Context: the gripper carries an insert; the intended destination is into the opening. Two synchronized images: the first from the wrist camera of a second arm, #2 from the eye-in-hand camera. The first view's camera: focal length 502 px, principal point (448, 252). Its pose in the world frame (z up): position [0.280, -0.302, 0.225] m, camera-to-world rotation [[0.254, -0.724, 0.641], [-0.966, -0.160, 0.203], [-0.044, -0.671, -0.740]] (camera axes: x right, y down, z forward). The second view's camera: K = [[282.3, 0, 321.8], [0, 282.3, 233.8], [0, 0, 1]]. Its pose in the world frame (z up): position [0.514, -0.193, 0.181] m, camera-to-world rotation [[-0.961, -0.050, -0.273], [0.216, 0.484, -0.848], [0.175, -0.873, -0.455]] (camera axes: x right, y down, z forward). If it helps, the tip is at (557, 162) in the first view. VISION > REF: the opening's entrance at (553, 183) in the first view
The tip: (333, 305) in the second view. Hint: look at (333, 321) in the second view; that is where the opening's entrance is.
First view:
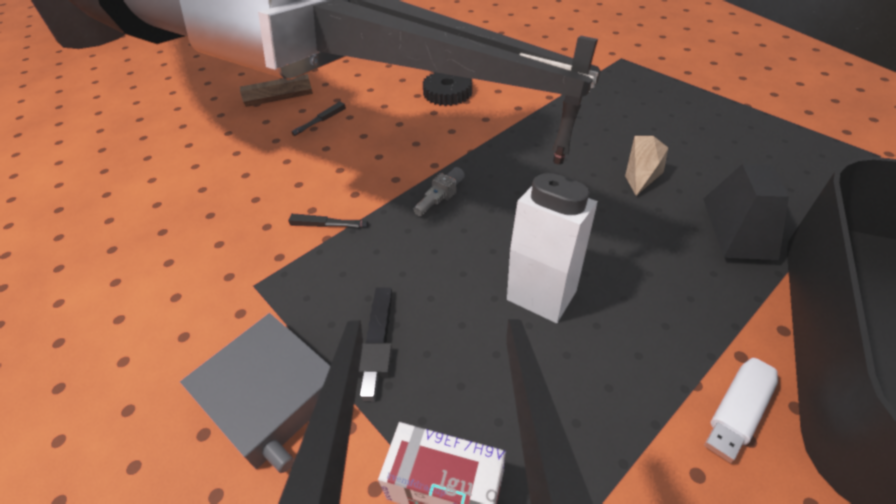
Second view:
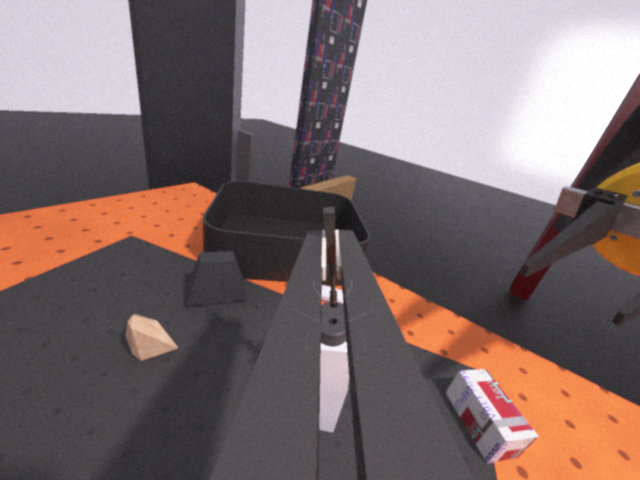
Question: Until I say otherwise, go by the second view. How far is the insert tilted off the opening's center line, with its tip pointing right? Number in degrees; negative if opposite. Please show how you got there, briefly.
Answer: Tip at (333, 305)
50 mm back along its center line: (329, 216)
If it were straight, that would be at (339, 216)
The difference has a component of 10.2 px left
At about 2.27 px/mm, that's 10.2 / 2.27 = 4.5 mm
Its rear end leans asin(4.5 / 50) = 5° that way, so its tip points right
So: +5
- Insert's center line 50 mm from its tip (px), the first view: (586, 46)
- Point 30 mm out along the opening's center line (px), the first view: (566, 123)
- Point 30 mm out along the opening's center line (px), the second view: (336, 274)
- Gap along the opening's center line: 11.0 mm
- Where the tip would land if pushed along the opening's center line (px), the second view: (332, 321)
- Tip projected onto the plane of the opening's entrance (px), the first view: (553, 183)
